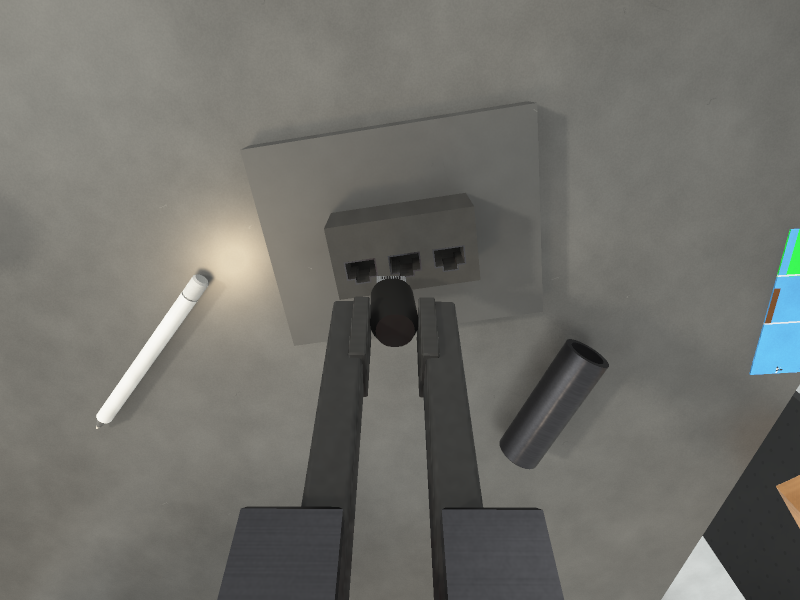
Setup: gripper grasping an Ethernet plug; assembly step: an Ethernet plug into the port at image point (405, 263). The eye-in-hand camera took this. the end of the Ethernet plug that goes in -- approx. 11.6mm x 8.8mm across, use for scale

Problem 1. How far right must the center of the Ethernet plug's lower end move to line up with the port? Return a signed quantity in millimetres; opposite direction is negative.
6.1
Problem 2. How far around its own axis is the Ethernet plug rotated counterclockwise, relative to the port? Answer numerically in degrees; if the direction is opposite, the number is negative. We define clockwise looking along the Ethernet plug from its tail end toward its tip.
-9
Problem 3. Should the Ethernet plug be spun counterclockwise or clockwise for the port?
Counterclockwise
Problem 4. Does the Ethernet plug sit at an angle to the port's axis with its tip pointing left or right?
left
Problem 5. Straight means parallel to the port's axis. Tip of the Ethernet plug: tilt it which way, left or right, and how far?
2° to the right
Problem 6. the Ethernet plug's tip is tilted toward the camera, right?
no
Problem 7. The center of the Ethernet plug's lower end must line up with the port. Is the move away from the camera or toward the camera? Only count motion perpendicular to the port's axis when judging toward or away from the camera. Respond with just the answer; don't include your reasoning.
toward
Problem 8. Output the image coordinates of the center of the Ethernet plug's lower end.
(390, 283)
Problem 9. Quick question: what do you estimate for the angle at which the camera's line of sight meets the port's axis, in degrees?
20°
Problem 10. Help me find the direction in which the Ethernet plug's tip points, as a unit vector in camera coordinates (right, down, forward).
[-0.05, -0.35, 0.93]
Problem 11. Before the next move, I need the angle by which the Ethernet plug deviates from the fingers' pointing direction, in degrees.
19°
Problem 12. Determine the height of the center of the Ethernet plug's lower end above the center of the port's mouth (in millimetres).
10.2 mm
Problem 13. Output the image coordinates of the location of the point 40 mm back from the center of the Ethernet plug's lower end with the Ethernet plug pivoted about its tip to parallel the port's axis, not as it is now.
(390, 330)
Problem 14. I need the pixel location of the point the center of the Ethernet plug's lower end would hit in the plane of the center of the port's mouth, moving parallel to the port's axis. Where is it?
(390, 274)
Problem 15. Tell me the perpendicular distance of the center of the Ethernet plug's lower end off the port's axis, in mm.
7.8 mm
